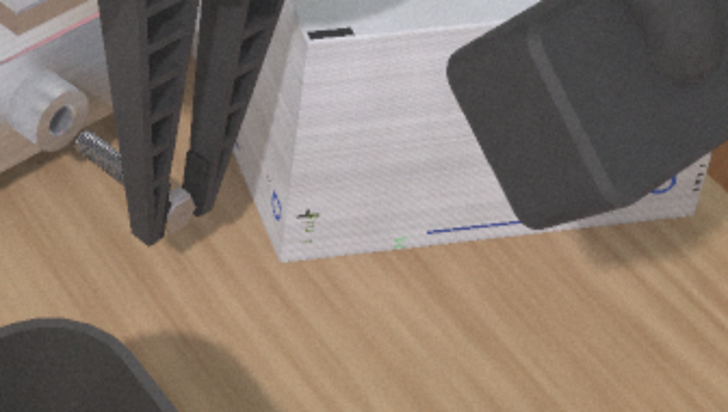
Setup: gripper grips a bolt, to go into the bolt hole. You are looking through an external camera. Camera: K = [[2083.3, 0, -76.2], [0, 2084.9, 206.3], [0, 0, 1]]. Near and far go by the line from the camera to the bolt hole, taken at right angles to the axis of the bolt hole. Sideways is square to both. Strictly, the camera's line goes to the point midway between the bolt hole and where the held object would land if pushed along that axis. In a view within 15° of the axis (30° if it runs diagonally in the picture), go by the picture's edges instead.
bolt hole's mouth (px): (62, 120)
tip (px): (83, 140)
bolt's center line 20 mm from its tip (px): (140, 184)
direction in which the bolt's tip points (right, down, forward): [-0.63, -0.53, 0.57]
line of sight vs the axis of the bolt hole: 55 degrees
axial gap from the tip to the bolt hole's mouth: 7.8 mm
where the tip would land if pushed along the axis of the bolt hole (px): (61, 124)
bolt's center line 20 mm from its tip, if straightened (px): (141, 181)

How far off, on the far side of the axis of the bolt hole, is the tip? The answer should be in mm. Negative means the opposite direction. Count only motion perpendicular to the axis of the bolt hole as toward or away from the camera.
0.8

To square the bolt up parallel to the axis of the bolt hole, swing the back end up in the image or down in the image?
up
